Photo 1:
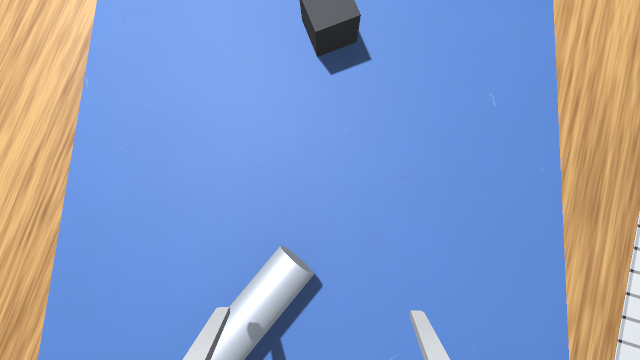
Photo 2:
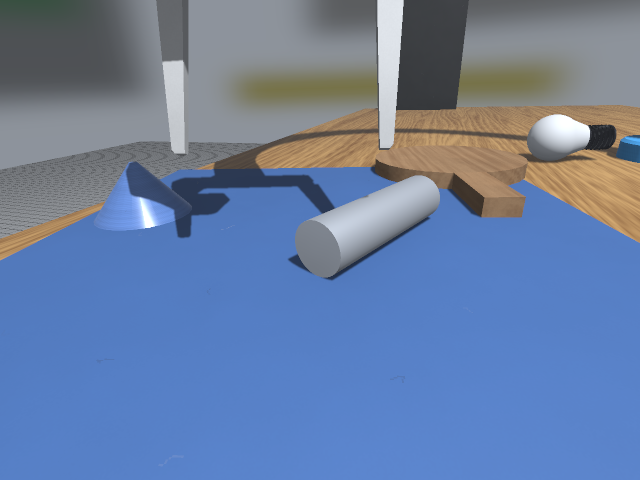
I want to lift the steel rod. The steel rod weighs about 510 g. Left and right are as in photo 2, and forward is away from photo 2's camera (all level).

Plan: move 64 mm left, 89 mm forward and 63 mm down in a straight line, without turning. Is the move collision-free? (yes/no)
no
